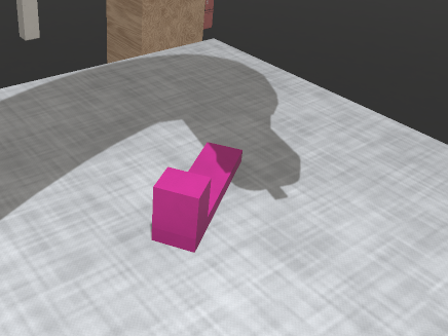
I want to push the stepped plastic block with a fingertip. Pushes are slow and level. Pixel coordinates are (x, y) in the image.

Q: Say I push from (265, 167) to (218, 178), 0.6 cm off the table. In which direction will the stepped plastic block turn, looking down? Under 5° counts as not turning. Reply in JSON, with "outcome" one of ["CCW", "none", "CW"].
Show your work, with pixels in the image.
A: In the image, it goes mostly left.
The center of mass is at (194, 194). Projected to the push's height, it's at (193, 204).
The push's line passes above the center of mass.
Pushing left, above the center of mass, turns it counterclockwise.
Answer: {"outcome": "CCW"}
